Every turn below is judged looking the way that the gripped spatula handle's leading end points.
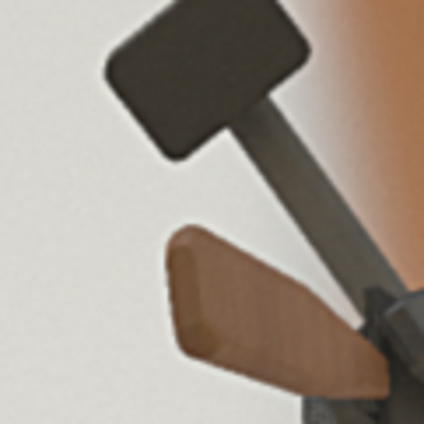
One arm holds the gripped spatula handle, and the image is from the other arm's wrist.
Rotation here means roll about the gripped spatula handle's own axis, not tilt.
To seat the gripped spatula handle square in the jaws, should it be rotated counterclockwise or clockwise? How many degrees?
Clockwise, 27°
